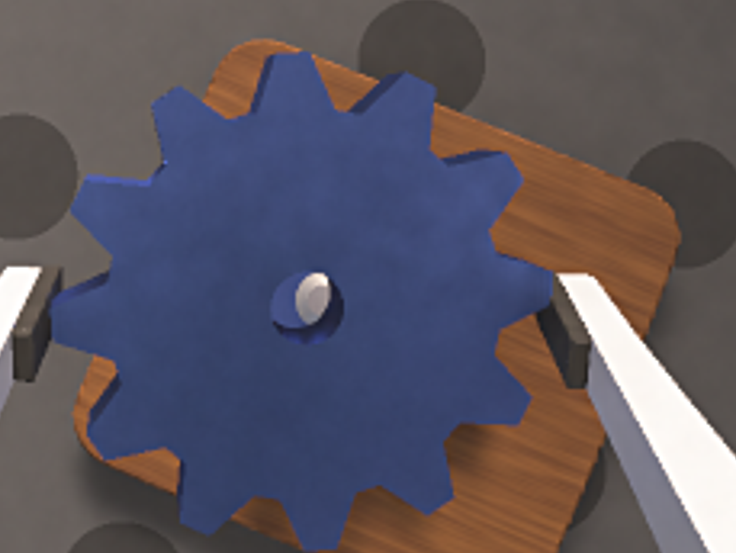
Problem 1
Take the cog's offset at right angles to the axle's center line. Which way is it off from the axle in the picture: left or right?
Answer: Left
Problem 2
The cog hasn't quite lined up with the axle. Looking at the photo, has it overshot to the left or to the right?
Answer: It has overshot to the left.
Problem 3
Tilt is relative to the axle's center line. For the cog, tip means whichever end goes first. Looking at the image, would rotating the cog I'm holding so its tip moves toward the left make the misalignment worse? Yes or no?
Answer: Yes
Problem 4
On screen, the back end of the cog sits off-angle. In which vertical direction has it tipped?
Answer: Down
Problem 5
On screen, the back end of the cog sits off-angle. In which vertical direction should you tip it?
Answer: Up
